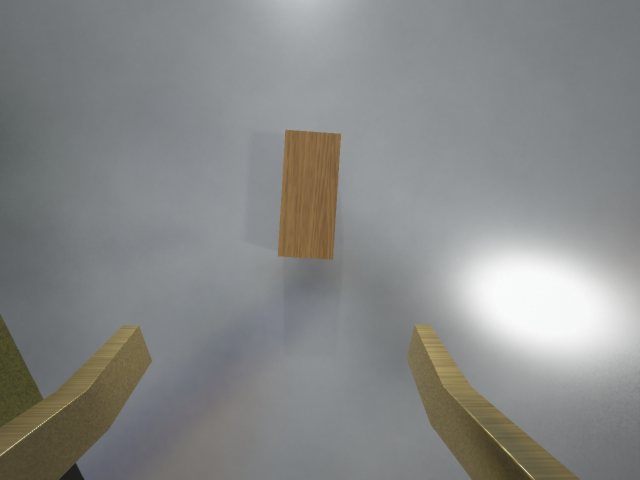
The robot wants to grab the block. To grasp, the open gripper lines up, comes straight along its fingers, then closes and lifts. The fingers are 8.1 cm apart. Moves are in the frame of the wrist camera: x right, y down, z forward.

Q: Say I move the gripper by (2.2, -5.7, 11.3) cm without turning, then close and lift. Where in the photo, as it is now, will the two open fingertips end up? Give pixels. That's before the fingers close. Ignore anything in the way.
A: (276, 204) and (388, 205)

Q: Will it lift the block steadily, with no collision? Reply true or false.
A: true

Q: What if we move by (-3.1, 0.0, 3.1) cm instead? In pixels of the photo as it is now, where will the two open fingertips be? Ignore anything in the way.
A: (120, 315) and (314, 315)

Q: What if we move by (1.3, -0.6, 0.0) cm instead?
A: (189, 323) and (453, 323)
